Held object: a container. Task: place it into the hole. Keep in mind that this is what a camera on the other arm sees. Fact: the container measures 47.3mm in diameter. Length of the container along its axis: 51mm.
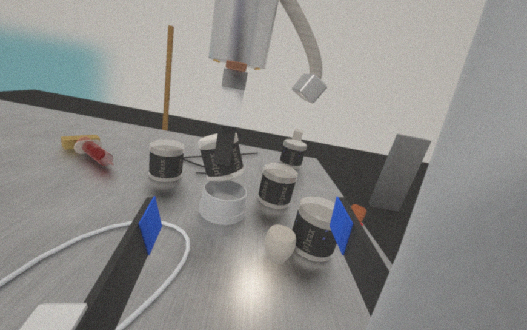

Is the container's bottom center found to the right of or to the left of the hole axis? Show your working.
Bottom at [226, 175], hole at [225, 188]
Gap along the axis ≈ 10.9 mm
Pushed straight in, it lands at [224, 183]
Its miss has a component of 1.6 px left
Scale that way ≈ 0.81 px/mm
Offset = 1.6 / 0.81 = 2.0 mm
So: Left

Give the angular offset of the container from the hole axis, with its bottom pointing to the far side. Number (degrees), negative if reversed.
-6

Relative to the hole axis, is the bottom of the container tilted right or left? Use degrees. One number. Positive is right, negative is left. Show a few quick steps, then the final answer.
Bottom at [226, 175]
50 mm back along its center line: [217, 136]
If it were straight, that would be at [232, 137]
The difference has a component of 15.2 px left
At about 0.84 px/mm, that's 15.2 / 0.84 = 18.1 mm
Its top leans asin(18.1 / 50) = 21° that way, so its bottom points right
So: 21

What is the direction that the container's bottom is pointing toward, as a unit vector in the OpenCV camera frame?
[0.19, 0.95, 0.25]

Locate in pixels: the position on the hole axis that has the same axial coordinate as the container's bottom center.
[226, 180]
